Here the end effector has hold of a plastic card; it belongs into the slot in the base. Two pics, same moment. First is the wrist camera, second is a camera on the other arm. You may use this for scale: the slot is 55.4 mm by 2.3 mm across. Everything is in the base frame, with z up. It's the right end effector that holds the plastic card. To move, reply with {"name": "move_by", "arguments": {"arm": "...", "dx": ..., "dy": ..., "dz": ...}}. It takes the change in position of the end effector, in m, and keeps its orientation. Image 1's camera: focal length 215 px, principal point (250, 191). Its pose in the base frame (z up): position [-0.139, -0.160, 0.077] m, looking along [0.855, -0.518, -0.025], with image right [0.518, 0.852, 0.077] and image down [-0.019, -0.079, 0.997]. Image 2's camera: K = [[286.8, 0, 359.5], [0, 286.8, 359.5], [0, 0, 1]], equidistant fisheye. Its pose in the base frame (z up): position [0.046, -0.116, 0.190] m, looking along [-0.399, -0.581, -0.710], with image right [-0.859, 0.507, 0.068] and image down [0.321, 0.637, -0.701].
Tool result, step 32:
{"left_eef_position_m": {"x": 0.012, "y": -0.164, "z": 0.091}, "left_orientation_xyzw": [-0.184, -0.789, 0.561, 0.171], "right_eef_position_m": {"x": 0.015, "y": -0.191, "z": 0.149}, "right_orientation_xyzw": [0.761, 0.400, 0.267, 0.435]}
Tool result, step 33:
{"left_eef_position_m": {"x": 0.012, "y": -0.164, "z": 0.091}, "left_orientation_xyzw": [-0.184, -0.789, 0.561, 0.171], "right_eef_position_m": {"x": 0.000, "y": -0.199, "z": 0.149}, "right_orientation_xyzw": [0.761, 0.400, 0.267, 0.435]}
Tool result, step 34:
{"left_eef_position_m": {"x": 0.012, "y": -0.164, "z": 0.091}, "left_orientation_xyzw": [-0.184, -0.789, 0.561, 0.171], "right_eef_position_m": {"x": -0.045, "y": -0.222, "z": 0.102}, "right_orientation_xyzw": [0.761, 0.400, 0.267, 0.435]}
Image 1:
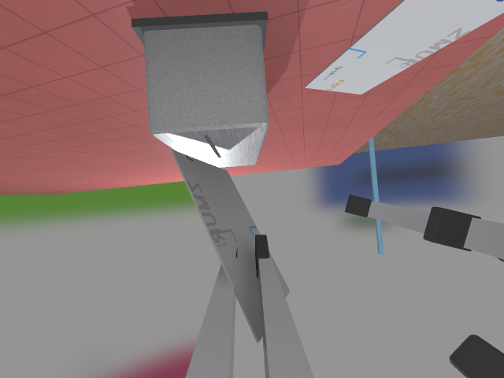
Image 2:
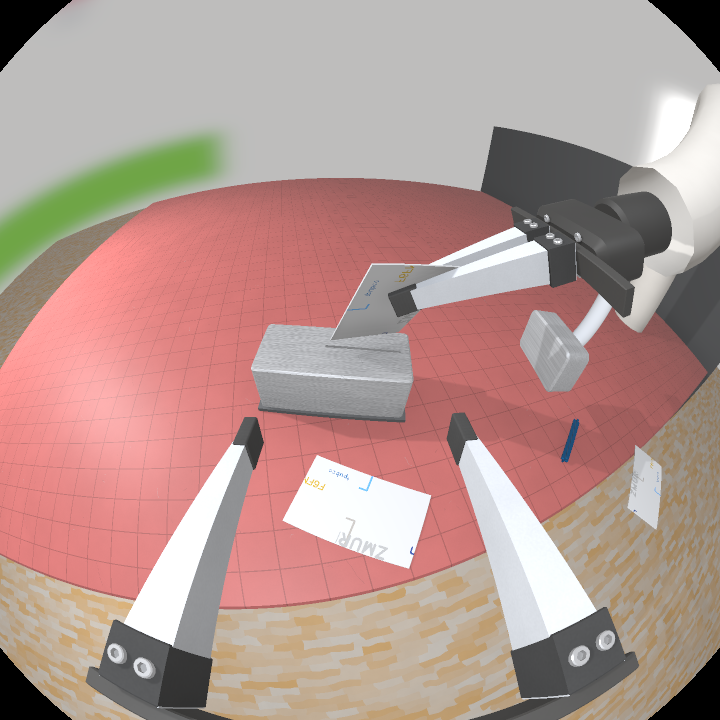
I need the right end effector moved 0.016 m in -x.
{"name": "move_by", "arguments": {"arm": "right", "dx": -0.016, "dy": 0.000, "dz": 0.000}}
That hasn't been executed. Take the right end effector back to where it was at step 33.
{"name": "move_by", "arguments": {"arm": "right", "dx": 0.045, "dy": 0.023, "dz": 0.047}}
